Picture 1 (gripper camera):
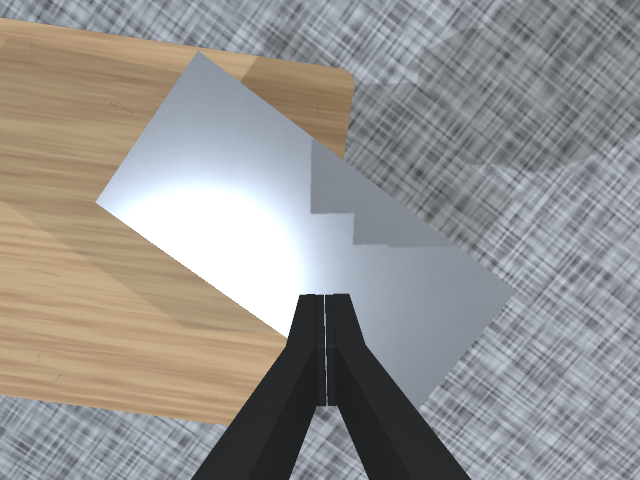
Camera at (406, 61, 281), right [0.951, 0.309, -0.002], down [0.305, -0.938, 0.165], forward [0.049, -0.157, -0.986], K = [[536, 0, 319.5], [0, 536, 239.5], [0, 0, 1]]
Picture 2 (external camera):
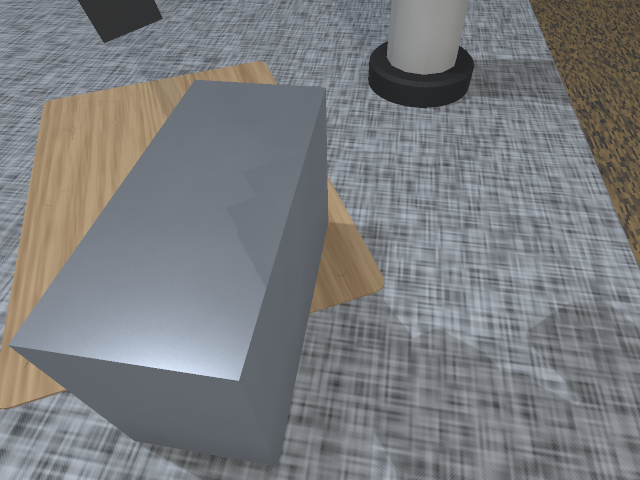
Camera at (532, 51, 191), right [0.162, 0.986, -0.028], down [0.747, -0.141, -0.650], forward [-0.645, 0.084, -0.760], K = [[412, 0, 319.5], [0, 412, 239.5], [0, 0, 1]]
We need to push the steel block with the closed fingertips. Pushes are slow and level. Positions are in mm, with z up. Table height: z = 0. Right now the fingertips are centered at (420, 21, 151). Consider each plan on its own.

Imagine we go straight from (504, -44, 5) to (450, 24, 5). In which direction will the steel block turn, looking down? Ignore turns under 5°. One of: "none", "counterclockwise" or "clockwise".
counterclockwise

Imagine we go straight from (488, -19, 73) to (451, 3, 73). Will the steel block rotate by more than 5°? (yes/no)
no

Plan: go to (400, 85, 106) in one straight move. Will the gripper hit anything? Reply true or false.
false

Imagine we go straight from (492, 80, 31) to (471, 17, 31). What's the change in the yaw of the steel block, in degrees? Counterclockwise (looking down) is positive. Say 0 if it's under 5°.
-27

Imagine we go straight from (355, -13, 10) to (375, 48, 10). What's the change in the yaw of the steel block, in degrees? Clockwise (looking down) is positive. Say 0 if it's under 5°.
33

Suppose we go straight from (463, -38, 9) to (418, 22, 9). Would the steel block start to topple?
No.

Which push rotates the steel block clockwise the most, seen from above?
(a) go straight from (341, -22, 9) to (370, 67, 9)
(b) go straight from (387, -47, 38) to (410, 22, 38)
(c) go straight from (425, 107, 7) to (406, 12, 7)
(a)

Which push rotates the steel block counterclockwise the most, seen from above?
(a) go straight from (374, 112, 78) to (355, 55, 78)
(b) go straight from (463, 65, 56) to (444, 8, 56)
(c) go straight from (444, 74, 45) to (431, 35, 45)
(a)
